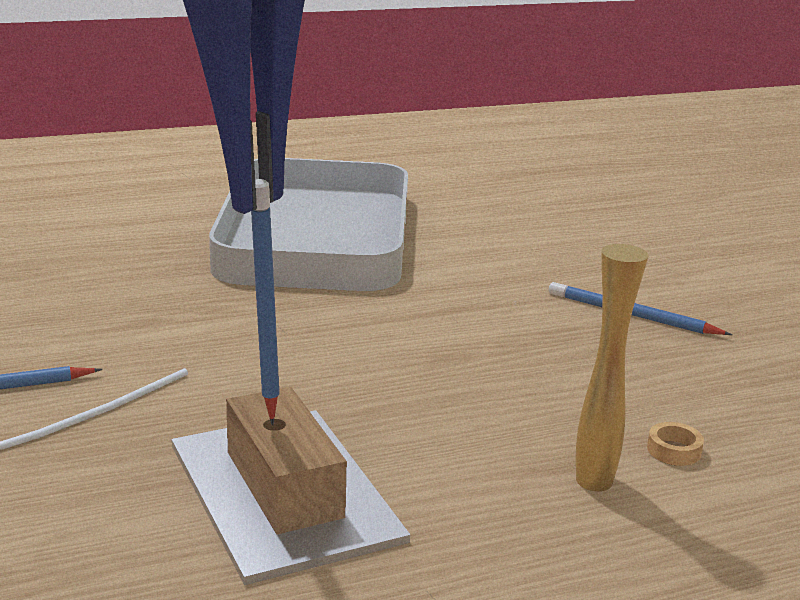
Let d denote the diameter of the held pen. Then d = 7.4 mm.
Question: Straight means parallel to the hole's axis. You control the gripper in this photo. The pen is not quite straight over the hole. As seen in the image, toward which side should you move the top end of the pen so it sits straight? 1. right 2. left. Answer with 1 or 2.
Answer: 1
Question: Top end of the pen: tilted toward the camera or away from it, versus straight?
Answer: Toward
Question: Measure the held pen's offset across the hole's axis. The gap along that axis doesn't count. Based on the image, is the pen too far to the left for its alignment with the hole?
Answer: Yes
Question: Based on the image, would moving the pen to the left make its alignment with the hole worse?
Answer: Yes
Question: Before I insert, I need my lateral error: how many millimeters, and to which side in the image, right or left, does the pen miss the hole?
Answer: 0.9 mm, left
